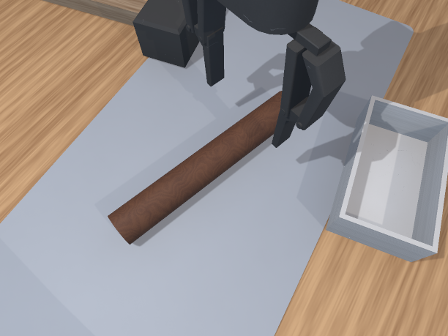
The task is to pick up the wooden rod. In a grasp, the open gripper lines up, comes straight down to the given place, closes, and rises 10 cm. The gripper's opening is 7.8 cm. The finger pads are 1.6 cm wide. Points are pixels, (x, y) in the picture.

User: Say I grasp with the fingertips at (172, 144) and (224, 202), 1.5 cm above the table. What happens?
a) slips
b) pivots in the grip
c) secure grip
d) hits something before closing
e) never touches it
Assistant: c
